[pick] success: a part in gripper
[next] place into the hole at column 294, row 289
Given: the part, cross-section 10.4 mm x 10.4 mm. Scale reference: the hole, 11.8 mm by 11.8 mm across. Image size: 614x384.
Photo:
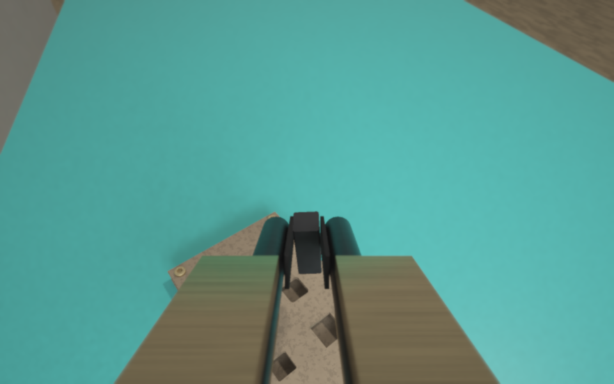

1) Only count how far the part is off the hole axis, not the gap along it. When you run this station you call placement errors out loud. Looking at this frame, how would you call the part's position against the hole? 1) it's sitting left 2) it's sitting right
2

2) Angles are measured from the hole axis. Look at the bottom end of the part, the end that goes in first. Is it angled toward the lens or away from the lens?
toward

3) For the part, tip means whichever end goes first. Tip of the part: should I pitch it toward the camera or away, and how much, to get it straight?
Away, 2°

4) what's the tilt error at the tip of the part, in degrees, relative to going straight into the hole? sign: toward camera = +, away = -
+2°

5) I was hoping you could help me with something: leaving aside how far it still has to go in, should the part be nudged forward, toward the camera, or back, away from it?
back

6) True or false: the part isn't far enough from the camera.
True

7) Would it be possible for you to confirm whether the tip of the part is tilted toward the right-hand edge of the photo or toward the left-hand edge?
It is tilted toward the right-hand edge.
